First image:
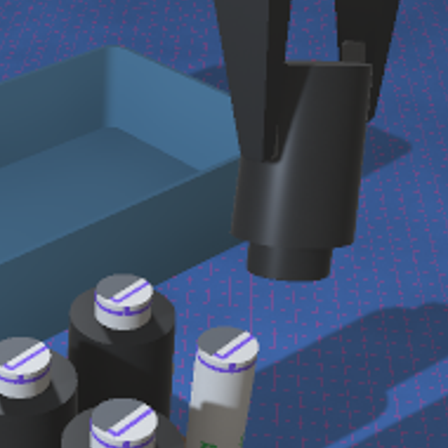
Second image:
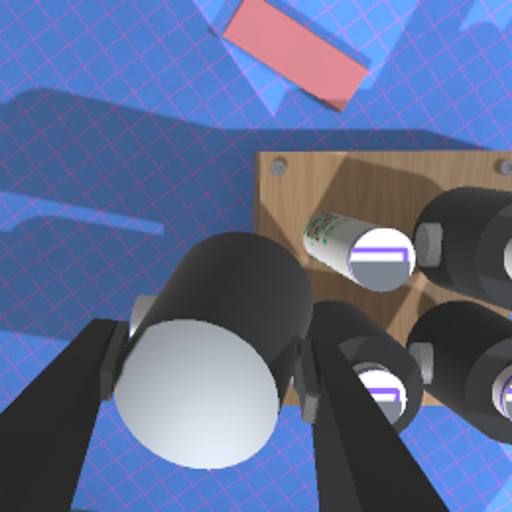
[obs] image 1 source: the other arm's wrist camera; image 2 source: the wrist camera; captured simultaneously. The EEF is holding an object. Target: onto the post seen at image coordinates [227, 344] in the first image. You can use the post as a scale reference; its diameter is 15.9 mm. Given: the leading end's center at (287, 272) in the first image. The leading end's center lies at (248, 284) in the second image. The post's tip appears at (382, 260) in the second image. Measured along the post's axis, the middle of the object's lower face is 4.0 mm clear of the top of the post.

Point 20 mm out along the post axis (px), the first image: (236, 281)
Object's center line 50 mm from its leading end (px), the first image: (309, 85)
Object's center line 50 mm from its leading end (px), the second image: (200, 382)
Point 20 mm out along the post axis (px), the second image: (409, 271)
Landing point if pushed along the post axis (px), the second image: (246, 282)
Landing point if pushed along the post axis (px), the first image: (285, 284)
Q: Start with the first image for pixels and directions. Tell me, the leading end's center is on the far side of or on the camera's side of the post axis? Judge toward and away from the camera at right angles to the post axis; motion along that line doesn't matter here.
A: Far side
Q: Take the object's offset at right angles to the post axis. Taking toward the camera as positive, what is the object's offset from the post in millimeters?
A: -32 mm
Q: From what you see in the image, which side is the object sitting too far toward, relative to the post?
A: The right
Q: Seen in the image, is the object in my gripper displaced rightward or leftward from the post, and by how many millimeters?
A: Rightward, 12 mm
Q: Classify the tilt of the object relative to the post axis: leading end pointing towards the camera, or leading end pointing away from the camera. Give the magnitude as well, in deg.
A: Towards, 20°
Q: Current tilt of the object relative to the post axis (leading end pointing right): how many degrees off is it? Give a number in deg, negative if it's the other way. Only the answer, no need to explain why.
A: 3
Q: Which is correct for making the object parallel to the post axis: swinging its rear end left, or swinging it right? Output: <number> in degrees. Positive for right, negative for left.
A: 3
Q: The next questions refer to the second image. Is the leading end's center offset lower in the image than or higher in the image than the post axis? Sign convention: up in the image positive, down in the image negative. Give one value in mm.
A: -6
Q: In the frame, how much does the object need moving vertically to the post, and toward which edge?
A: 6 mm, toward the top edge
